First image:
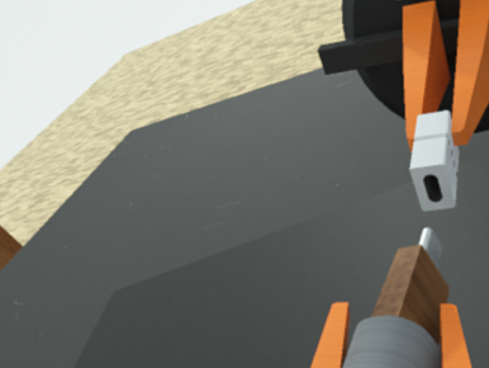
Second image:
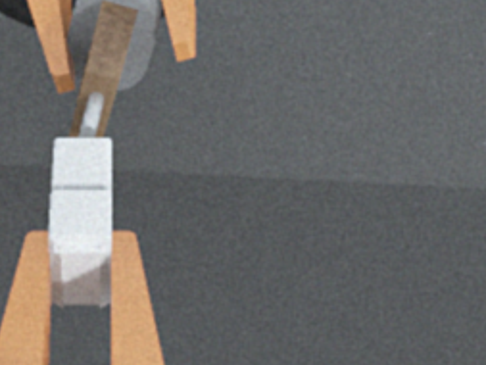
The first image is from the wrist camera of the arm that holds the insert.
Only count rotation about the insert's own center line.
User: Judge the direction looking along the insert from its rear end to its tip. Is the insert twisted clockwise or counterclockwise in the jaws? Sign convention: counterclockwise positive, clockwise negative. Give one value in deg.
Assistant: 28
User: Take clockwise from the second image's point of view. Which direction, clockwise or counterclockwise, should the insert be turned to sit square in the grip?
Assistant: Counterclockwise
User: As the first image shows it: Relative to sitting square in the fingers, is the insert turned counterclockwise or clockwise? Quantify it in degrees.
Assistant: 28 degrees counterclockwise
